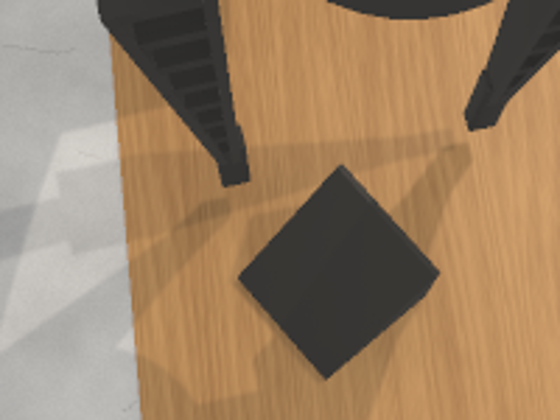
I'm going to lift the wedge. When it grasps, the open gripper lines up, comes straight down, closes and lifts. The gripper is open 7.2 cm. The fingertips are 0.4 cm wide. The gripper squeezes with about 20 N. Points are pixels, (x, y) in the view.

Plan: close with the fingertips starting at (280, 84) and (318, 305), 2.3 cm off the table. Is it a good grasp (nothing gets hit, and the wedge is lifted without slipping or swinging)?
No.
